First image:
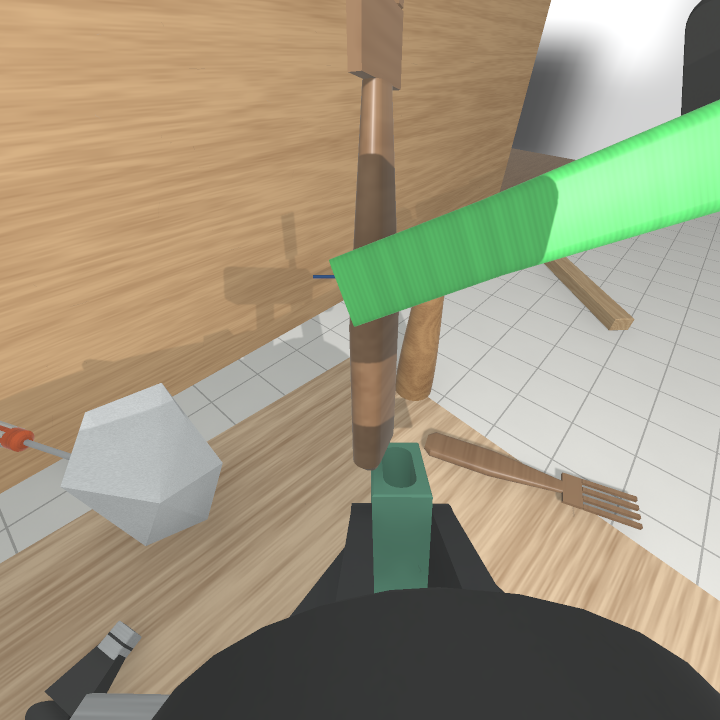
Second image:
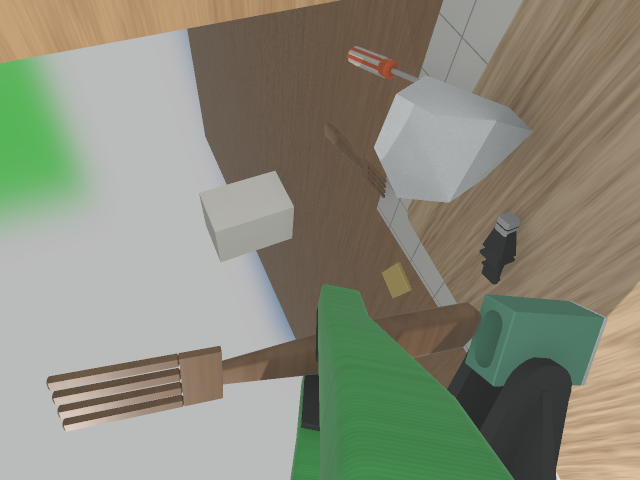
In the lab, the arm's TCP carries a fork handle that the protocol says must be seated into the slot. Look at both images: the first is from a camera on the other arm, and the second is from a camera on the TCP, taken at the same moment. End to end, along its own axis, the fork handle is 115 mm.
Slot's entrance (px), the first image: (398, 465)
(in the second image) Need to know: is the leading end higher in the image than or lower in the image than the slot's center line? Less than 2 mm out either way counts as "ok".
Higher
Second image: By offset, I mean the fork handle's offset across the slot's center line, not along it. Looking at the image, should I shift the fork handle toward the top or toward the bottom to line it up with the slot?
Shift it toward the bottom of the image.
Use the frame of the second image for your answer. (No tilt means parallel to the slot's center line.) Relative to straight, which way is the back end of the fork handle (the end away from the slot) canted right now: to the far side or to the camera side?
Far side
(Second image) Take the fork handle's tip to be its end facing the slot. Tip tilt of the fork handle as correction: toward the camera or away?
As correction, the tip should be tilted 5° away from the camera.
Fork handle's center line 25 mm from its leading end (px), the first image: (374, 373)
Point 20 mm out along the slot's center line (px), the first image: (400, 391)
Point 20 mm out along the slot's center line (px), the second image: (432, 336)
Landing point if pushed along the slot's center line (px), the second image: (477, 323)
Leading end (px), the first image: (374, 456)
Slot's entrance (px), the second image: (488, 338)
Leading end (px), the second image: (474, 323)
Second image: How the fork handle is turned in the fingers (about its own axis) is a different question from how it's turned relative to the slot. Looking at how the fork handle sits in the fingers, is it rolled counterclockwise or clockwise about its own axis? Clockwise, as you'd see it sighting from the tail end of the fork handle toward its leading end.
Clockwise
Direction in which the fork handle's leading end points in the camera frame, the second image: [0.94, -0.11, 0.31]
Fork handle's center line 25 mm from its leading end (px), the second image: (402, 337)
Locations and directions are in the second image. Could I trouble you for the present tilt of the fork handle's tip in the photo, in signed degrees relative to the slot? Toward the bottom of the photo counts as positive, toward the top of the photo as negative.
-12°
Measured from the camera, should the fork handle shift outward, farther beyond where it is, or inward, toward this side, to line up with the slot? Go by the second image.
Inward
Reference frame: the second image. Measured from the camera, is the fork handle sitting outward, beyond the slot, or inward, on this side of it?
Outward
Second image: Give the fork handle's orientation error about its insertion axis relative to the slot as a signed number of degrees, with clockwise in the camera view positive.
20°
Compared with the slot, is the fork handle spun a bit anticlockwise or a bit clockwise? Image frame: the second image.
clockwise
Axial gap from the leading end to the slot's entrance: 1.2 mm
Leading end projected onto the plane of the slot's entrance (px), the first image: (374, 460)
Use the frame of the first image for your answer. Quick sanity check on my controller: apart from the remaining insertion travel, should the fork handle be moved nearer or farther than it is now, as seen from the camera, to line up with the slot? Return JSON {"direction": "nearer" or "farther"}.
{"direction": "nearer"}
